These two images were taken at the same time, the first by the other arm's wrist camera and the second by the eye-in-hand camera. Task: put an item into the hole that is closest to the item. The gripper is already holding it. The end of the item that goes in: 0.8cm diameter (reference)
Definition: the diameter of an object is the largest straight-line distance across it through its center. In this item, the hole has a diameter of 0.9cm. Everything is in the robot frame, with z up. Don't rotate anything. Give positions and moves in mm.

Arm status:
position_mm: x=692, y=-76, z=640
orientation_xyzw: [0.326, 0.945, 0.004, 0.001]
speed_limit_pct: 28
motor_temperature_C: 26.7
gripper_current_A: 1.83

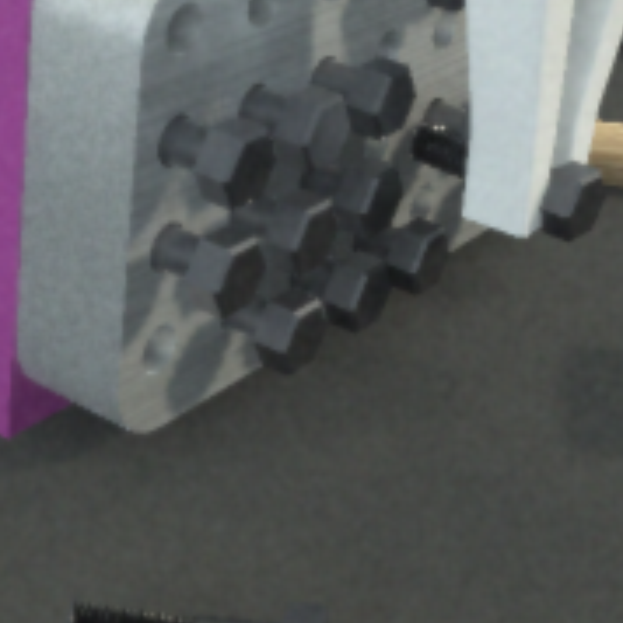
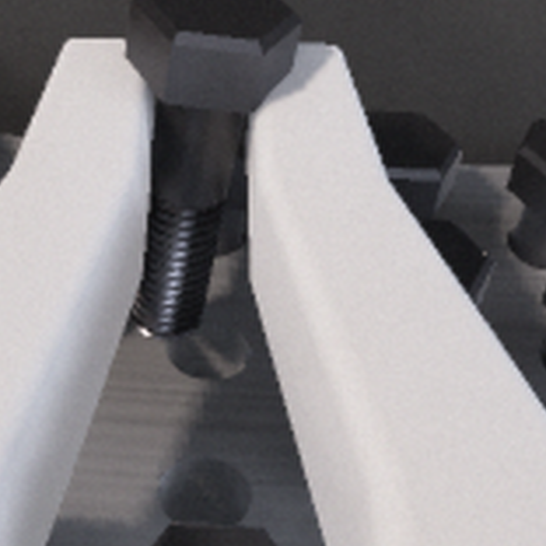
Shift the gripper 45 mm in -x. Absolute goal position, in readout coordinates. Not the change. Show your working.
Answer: Now at x=692, y=-76, z=640
Move by x=-45, y=0, z=0
x: 692 - 45 = 647
y: -76 + 0 = -76
z: 640 + 0 = 640
=> x=647, y=-76, z=640
